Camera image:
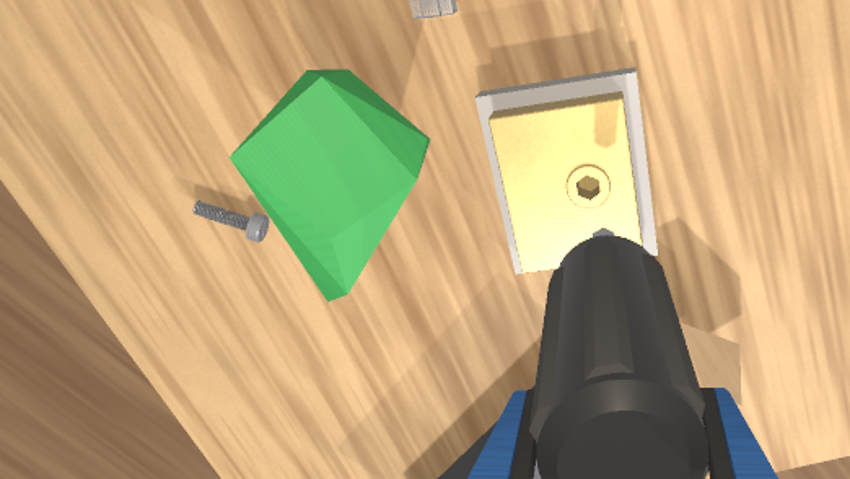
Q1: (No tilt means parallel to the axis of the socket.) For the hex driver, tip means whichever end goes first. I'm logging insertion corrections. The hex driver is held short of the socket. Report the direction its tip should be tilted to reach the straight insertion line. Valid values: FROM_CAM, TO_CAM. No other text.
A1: TO_CAM
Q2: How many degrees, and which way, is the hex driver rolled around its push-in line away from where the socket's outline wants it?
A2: 7° clockwise.
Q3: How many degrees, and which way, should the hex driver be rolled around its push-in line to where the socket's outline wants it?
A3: 7° counterclockwise.
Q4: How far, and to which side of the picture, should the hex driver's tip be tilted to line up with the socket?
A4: 2° to the right
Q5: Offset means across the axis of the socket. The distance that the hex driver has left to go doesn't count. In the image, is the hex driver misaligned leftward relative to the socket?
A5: No
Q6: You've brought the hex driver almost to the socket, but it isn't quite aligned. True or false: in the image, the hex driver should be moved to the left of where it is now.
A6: True
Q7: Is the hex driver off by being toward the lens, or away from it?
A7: Away from the lens, 6.2 mm.
